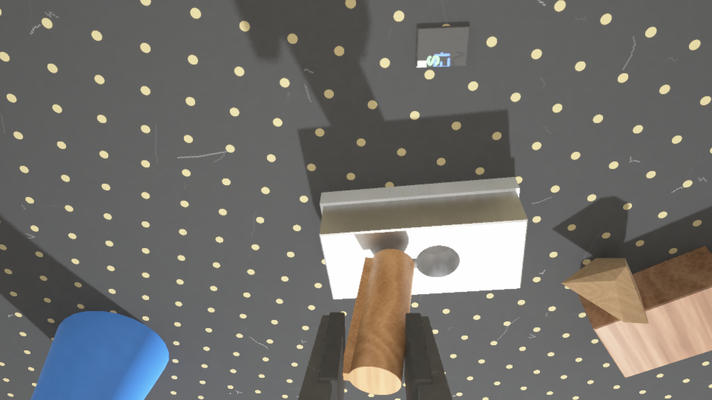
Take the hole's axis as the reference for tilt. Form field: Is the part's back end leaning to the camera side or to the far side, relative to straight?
The back end leans 4° to the far side.

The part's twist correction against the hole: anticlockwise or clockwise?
The twist correction is anticlockwise.

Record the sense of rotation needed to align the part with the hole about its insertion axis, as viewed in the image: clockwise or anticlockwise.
anticlockwise

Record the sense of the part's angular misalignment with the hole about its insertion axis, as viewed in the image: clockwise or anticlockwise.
clockwise

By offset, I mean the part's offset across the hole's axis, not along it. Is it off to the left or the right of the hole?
left

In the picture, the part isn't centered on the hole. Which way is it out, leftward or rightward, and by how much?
Leftward, 18.7 mm

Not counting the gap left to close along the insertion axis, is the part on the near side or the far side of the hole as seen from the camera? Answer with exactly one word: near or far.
near

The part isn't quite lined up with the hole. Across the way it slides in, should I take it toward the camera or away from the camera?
away

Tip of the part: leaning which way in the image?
Right

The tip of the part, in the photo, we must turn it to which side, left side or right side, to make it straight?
left

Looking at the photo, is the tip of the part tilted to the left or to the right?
To the right.
